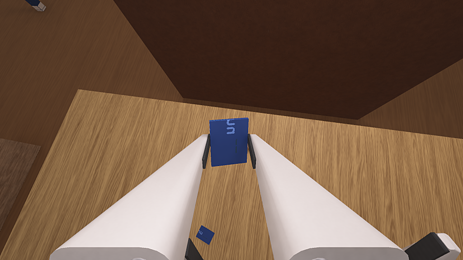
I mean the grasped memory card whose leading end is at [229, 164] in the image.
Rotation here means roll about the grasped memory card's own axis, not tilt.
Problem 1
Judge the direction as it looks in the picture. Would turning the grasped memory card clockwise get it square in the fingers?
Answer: Yes
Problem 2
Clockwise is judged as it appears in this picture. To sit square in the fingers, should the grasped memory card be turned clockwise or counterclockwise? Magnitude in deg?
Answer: Clockwise, 12°
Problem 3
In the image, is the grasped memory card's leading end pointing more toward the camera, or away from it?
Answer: Away
